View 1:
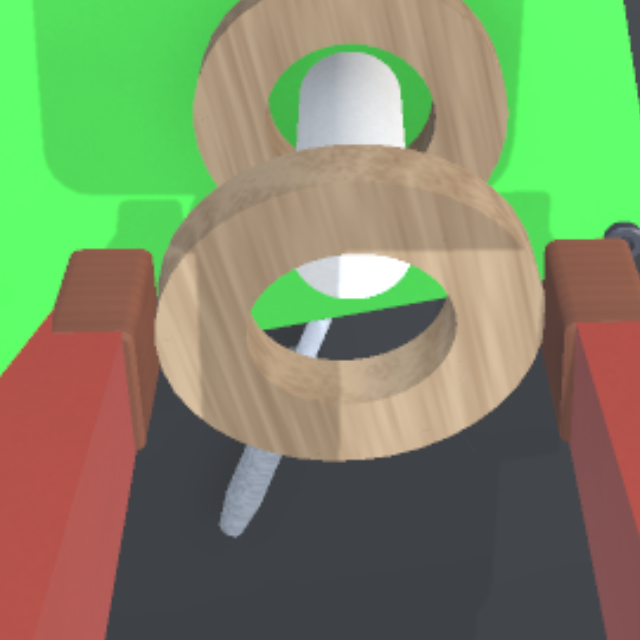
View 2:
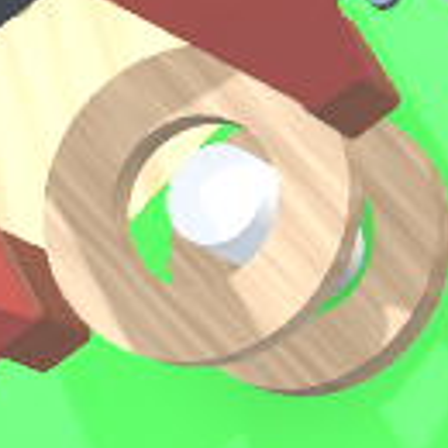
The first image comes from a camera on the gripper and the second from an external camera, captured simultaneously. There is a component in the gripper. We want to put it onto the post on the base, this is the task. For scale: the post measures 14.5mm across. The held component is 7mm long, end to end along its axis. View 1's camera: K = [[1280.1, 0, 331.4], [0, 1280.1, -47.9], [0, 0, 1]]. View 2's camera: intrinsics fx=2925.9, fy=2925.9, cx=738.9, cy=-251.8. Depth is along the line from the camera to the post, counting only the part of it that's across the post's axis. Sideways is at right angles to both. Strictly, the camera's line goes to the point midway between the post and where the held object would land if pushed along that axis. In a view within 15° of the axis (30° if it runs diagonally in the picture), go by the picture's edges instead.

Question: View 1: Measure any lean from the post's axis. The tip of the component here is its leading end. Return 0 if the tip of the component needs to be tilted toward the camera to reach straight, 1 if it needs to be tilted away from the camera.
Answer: 1

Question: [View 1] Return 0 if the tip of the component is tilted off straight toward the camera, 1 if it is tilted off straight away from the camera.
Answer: 0

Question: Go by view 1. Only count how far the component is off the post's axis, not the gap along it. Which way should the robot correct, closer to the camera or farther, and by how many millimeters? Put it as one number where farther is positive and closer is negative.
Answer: -3 mm

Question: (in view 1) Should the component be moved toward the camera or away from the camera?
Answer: toward the camera

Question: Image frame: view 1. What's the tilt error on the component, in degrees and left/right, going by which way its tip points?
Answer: 3.6° left

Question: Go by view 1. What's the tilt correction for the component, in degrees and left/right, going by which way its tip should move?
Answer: 3.6° right

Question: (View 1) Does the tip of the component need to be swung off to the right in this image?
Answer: Yes.
